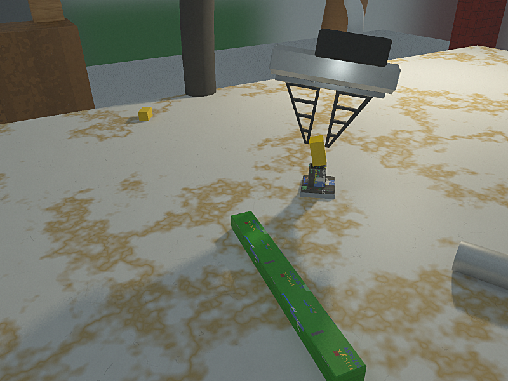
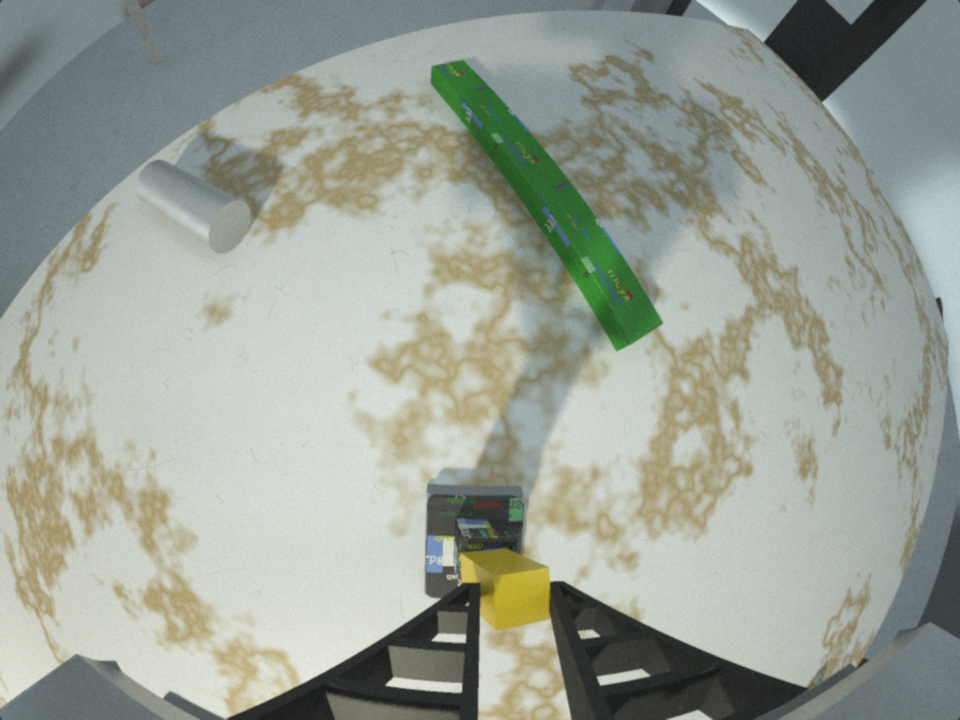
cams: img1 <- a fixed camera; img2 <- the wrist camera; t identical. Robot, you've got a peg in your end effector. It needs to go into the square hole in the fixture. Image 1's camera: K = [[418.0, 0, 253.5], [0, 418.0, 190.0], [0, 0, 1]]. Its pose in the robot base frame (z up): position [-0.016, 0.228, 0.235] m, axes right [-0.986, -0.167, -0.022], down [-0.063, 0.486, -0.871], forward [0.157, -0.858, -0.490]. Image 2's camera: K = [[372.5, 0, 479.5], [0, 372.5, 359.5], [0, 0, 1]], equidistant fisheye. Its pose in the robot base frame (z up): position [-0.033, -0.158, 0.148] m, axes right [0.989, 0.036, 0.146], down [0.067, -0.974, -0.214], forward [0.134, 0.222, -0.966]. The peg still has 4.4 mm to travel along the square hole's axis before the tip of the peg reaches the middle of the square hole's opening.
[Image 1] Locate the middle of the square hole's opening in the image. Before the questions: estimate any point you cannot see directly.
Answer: [317, 166]

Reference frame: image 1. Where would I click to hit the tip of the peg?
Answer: [319, 162]

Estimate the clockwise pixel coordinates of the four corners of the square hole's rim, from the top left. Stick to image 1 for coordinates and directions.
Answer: [311, 163], [325, 164], [324, 169], [310, 168]

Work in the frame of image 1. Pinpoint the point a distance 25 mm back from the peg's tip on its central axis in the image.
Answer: [316, 142]

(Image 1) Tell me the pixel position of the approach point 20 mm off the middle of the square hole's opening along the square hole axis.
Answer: [318, 149]

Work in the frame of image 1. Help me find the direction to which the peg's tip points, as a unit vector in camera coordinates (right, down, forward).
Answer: [0.21, 0.82, 0.53]

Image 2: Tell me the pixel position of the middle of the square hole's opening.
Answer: [488, 563]

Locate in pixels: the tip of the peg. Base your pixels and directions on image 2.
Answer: [484, 572]

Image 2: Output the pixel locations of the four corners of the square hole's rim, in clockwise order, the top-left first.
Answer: [465, 541], [513, 541], [510, 582], [463, 583]

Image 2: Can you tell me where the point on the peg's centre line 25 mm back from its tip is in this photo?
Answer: [516, 594]

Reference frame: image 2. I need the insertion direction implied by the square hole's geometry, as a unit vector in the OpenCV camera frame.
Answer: [-0.14, 0.13, 0.98]

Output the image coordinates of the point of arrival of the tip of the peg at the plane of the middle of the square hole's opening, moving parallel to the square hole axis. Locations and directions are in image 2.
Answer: [482, 567]

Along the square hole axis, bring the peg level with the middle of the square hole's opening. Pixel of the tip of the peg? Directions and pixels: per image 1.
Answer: [319, 165]

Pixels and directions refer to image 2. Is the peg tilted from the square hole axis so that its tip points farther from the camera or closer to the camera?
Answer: Farther

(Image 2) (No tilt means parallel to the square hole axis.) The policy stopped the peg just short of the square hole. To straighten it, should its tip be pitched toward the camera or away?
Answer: Its tip should be pitched toward the camera.

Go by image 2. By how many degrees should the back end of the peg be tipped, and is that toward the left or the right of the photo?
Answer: 13°, toward the left.

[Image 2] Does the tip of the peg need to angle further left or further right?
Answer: Further right

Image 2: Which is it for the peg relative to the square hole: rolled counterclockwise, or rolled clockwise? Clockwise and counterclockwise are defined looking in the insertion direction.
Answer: Counterclockwise
